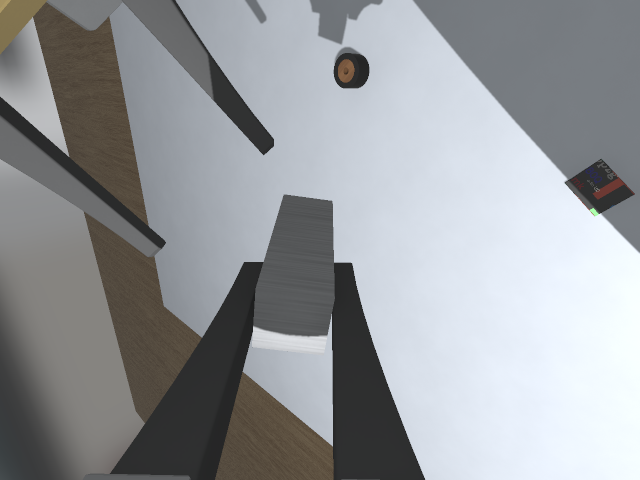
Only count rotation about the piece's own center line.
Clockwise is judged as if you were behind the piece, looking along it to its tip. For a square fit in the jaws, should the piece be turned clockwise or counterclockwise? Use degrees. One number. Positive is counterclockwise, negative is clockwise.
+8
